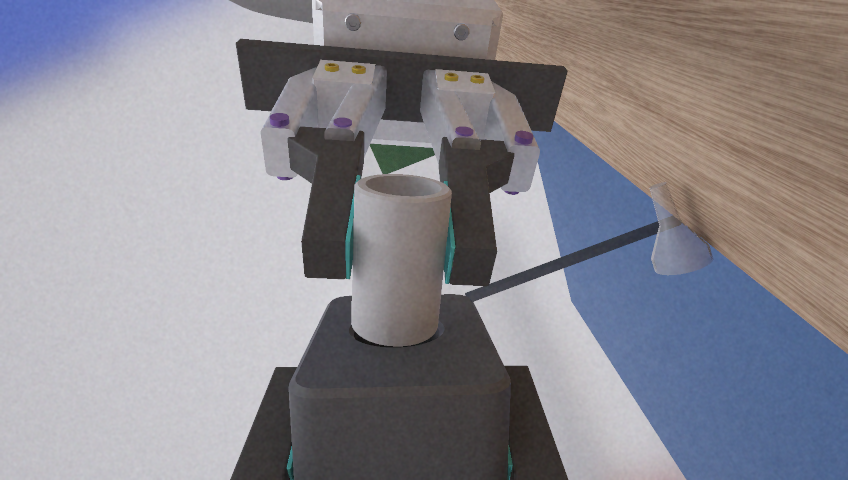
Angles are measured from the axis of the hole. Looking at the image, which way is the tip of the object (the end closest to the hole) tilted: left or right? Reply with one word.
left
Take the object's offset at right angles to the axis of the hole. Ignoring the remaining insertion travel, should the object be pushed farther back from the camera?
Yes.
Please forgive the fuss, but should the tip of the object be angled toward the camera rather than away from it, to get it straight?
Yes
